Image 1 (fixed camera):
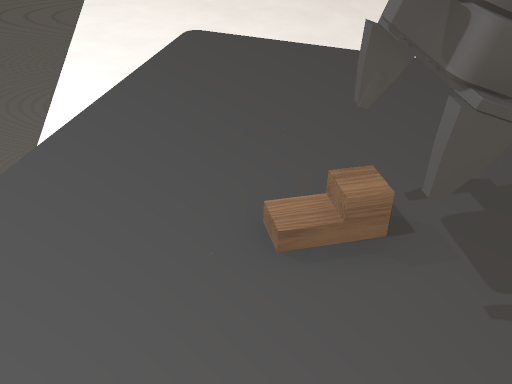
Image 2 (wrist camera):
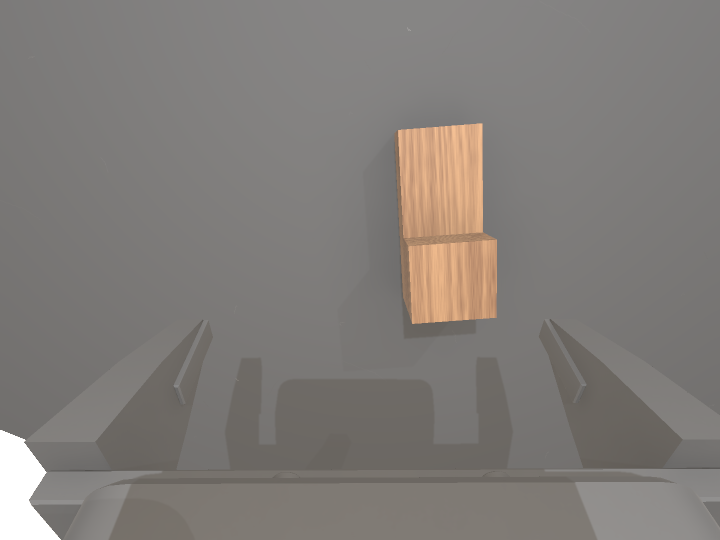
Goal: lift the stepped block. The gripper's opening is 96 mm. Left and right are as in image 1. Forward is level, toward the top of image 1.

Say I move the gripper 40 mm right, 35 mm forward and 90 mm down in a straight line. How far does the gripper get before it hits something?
About 92 mm
